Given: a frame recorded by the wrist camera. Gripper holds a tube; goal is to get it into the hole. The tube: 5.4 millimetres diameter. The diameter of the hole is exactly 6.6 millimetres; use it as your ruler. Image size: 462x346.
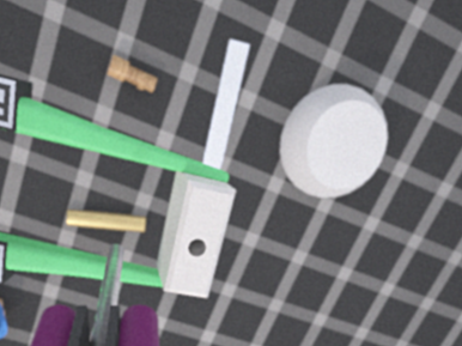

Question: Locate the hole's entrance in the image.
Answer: [197, 247]

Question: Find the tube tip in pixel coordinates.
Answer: [116, 251]

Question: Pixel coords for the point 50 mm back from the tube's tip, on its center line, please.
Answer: [102, 335]

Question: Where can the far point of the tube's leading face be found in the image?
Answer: [118, 258]

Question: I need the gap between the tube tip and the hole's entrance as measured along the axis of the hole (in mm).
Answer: 2.5 mm

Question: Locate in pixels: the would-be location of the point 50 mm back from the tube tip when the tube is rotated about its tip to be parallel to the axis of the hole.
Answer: [119, 311]

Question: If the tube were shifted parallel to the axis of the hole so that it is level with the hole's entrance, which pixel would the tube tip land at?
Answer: [116, 249]

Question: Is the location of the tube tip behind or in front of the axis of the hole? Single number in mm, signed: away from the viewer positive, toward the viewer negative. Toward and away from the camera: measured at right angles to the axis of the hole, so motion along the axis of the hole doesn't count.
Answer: -8.7

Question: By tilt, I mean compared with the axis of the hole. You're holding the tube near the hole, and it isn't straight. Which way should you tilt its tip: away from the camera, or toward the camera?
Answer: away

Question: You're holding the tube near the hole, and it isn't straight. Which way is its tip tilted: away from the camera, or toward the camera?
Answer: toward

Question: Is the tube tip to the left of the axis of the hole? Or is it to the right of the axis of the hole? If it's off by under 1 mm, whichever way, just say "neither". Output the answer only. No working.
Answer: Left

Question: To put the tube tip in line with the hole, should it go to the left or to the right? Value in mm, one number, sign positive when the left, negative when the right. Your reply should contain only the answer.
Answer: -27.1

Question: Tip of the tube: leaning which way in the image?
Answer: Right

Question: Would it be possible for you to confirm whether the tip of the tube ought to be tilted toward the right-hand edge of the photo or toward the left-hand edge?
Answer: It ought to be tilted toward the left-hand edge.
